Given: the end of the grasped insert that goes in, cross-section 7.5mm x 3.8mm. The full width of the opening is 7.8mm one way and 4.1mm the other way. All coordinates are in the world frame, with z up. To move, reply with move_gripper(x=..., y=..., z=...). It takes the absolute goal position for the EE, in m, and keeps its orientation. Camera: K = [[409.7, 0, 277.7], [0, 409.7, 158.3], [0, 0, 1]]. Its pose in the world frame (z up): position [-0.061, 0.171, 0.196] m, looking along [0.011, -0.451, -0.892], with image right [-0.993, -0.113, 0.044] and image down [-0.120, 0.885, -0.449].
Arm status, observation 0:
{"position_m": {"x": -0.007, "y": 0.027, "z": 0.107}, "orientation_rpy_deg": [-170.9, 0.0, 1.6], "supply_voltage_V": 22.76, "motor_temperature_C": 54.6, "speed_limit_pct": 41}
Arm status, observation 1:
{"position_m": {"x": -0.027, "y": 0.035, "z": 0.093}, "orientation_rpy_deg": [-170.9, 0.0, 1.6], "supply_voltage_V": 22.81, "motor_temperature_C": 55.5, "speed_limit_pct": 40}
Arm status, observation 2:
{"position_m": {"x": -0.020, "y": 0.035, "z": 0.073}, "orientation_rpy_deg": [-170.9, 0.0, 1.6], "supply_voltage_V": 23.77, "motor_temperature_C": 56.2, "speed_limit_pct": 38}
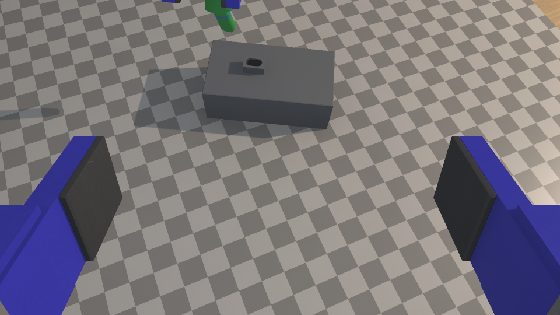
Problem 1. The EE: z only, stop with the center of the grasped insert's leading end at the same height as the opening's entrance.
move_gripper(x=-0.020, y=0.035, z=0.048)
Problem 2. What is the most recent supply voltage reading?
23.77 V
